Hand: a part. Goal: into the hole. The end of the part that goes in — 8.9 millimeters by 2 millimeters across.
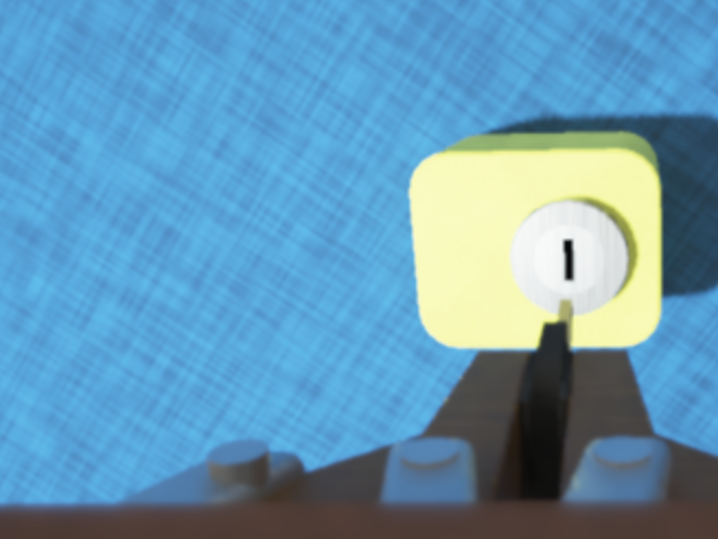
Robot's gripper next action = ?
Tilt the part's back end 2° further from the camera, pivoting on its leading end. Shift the part 3.0 mm to the left and 0.9 mm further from the camera. Then push it straight in.
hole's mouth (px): (568, 260)
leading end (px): (567, 320)
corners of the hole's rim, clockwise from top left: (562, 238), (573, 238), (575, 281), (564, 281)
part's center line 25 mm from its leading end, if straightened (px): (552, 378)
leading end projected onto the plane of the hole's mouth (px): (583, 259)
